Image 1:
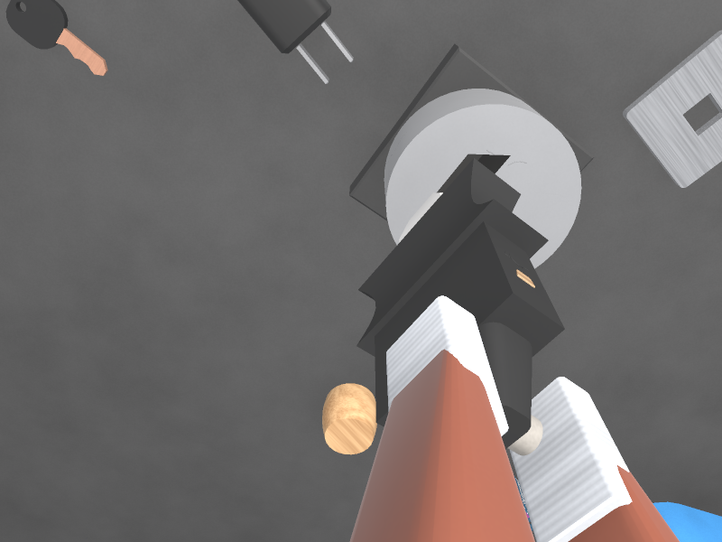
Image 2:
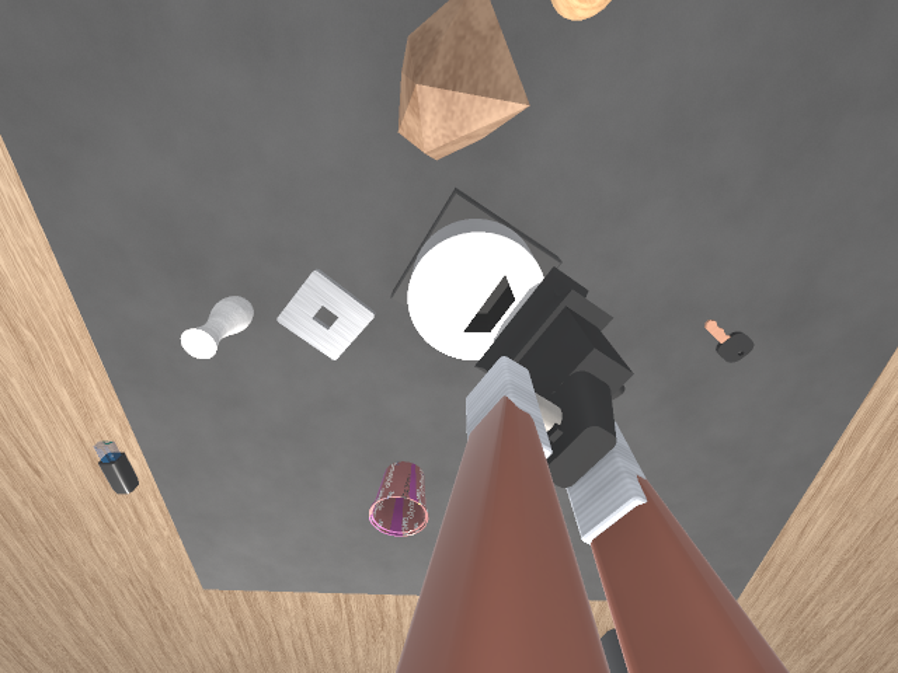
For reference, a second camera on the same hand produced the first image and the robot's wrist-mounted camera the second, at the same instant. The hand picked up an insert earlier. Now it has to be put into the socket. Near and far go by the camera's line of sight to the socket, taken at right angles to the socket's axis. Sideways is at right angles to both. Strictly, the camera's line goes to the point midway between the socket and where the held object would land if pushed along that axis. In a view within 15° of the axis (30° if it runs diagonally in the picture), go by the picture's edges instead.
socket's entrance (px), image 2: x=492, y=310
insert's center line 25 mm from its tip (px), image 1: x=435, y=244
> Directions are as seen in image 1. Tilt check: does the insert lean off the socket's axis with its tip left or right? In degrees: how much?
1 degree right
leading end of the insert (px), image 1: x=428, y=211
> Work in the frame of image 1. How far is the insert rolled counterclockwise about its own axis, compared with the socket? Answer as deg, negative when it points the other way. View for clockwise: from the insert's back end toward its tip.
-1
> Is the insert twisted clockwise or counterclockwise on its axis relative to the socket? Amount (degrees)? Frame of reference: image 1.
1 degree clockwise
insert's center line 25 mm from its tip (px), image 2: x=528, y=330
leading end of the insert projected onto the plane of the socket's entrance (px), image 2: x=517, y=301
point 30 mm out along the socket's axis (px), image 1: x=474, y=219
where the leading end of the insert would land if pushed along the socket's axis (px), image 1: x=425, y=200
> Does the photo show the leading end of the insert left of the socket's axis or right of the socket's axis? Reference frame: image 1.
left
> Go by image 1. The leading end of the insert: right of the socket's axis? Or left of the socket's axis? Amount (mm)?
14.1 mm left
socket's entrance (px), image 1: x=461, y=188
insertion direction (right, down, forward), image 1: [0.01, -0.47, 0.88]
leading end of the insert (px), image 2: x=520, y=309
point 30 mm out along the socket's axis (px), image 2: x=498, y=336
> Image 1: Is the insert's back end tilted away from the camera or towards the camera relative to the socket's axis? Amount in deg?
3 degrees away
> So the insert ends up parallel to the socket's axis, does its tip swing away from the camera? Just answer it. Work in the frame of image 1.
yes
